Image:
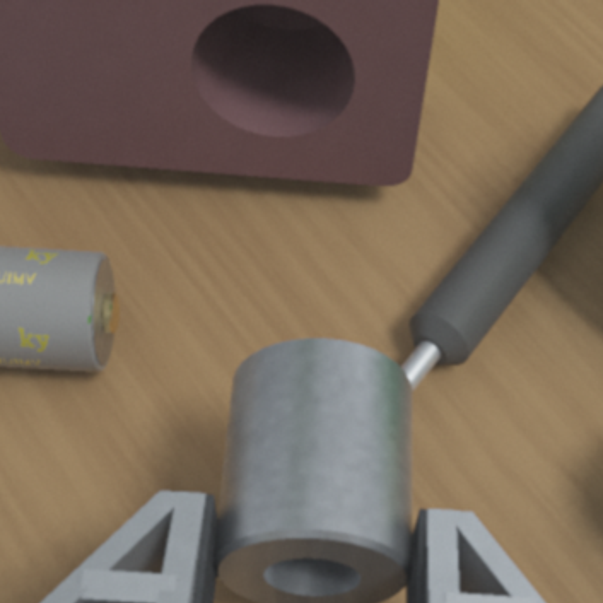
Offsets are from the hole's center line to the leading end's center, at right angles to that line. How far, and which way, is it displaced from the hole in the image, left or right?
8.5 mm right

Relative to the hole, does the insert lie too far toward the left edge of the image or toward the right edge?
It lies too far toward the right edge.

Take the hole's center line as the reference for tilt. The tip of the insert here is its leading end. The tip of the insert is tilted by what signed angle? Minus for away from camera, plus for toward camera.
-2°

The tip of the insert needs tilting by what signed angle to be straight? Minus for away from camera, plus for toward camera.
+2°
